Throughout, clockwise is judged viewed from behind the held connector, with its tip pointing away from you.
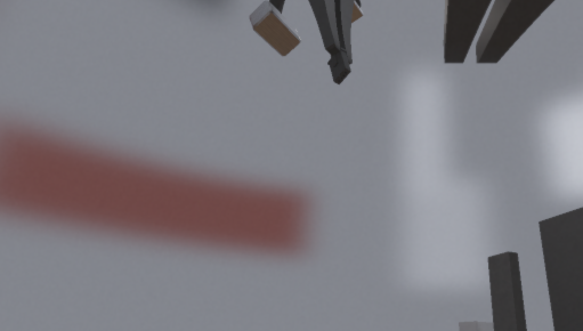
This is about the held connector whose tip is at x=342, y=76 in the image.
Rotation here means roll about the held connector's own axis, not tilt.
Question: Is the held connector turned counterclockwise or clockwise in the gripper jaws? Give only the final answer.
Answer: clockwise
